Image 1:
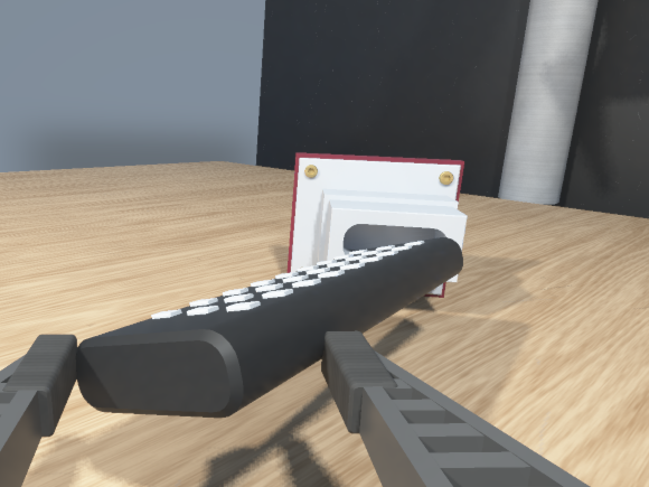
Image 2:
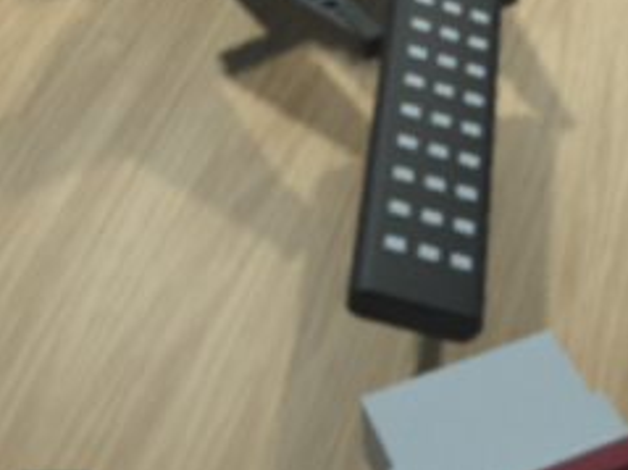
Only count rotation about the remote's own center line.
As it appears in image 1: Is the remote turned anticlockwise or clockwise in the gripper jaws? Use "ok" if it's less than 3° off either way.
anticlockwise

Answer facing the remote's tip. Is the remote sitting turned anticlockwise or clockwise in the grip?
clockwise

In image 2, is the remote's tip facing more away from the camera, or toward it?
toward

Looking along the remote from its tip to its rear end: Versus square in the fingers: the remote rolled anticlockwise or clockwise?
clockwise

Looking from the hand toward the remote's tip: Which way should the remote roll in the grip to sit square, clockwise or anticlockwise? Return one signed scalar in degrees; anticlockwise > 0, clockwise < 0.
-13
